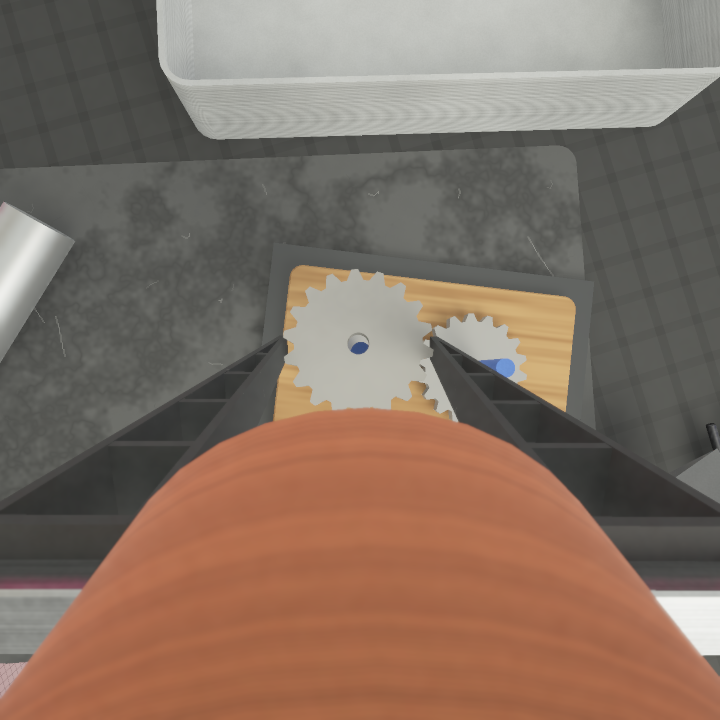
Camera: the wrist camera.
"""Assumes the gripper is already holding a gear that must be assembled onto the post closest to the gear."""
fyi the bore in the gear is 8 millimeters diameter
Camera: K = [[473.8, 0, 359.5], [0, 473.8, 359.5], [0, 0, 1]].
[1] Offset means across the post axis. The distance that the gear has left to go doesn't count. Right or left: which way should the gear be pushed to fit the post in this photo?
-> It should be pushed to the right.

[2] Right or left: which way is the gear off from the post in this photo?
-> It's off to the left.

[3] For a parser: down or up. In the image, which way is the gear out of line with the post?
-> up

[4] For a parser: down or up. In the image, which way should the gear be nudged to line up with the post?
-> down
